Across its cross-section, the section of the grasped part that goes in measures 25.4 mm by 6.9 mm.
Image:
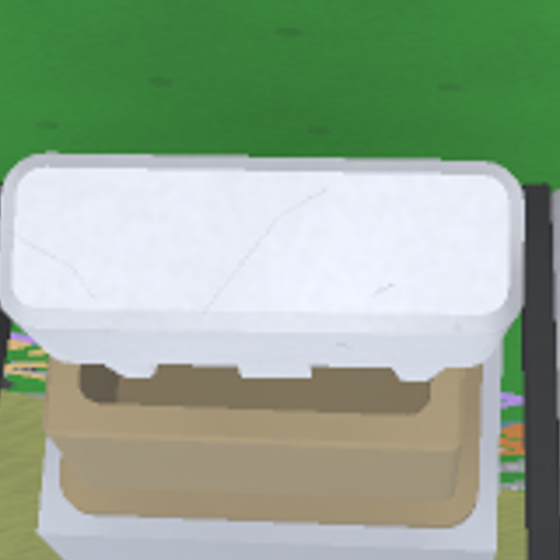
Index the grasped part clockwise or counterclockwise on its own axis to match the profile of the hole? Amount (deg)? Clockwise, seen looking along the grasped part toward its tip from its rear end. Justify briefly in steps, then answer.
Across its tip, its midline runs from [121, 330] to [432, 334]
Matched to the hole, that would run from [122, 325] to [432, 339]
So it's rolled about 2° counterclockwise
Answer: clockwise, 2 degrees

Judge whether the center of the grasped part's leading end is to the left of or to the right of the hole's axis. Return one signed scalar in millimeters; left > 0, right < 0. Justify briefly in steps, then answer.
Tip at [277, 332], hole at [257, 355]
Gap along the axis ≈ 7.3 mm
Pushed straight in, it lands at [282, 354]
Its miss has a component of 25.4 px right
Scale that way ≈ 13.02 px/mm
Offset = 25.4 / 13.02 = 2.0 mm
Answer: -2.0

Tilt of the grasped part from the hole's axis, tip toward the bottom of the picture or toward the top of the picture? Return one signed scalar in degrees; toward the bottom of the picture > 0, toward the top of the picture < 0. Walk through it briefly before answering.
Tip at [277, 332]
30 mm back along its center line: [268, 273]
If it were straight, that would be at [252, 218]
The difference has a component of 54.4 px toward the bottom of the picture
At about 15.79 px/mm, that's 54.4 / 15.79 = 3.4 mm
Its rear end leans asin(3.4 / 30) = 7° that way, so its tip points toward the top of the picture
Answer: -7

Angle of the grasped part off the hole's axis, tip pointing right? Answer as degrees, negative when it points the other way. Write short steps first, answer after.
Tip at [277, 332]
30 mm back along its center line: [268, 273]
If it were straight, that would be at [252, 218]
The difference has a component of 16.8 px right
At about 16.38 px/mm, that's 16.8 / 16.38 = 1.0 mm
Its rear end leans asin(1.0 / 30) = 2° that way, so its tip points left
Answer: -2
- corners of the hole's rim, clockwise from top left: [86, 294], [434, 308], [429, 416], [76, 402]
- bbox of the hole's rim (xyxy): [76, 294, 434, 416]
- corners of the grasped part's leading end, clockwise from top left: [123, 283], [432, 288], [431, 381], [120, 377]
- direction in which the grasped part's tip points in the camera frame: [-0.06, 0.22, 0.97]
